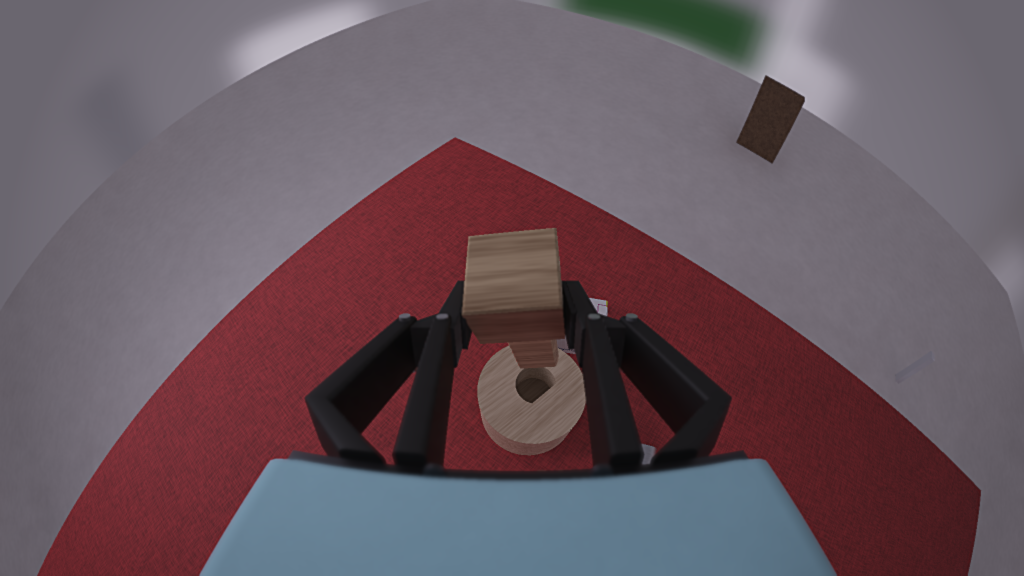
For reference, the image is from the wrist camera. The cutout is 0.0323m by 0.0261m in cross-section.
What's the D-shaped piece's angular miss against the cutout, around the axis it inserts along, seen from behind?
41 degrees clockwise
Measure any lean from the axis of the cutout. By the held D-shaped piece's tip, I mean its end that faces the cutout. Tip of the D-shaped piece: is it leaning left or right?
Right.
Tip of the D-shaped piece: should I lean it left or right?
Left.
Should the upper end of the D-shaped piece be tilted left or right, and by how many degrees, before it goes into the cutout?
Right, 9 degrees
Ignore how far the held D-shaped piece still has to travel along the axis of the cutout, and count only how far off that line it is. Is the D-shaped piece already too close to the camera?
No
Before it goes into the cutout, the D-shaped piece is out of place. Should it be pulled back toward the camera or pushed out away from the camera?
Pulled back
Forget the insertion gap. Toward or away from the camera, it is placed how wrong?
Too far away from the camera
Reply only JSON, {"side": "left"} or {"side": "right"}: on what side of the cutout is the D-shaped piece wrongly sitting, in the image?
{"side": "left"}
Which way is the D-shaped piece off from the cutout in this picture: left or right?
left
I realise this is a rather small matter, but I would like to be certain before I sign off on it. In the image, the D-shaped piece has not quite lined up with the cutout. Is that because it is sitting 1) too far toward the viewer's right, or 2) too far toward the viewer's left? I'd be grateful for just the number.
2
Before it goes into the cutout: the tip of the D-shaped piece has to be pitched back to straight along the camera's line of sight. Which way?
Toward the lens
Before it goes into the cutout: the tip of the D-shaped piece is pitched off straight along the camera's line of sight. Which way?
Away from the lens
